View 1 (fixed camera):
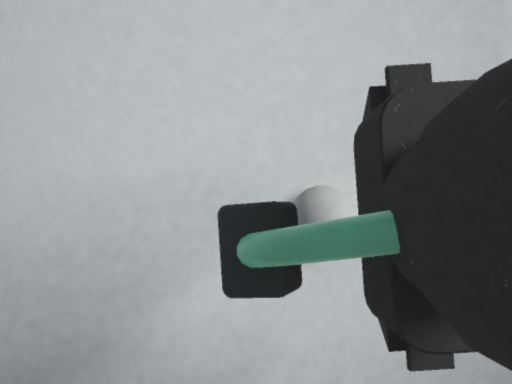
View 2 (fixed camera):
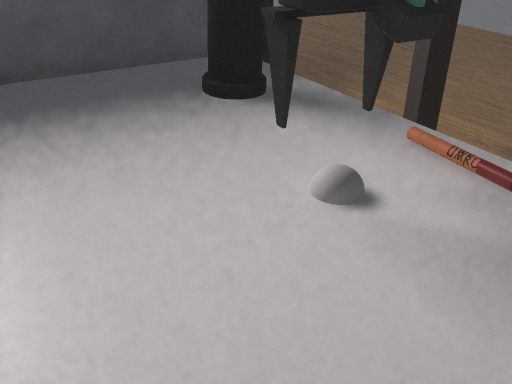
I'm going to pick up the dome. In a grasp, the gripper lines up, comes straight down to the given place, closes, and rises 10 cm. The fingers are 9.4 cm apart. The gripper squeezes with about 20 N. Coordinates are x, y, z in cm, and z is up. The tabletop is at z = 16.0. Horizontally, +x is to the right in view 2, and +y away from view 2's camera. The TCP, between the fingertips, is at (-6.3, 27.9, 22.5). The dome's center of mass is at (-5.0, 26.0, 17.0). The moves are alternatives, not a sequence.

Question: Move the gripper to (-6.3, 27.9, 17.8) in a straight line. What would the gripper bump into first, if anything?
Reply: Nothing

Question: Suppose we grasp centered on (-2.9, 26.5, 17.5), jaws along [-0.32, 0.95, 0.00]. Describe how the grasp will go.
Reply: A finger catches its edge, and pushes it aside.
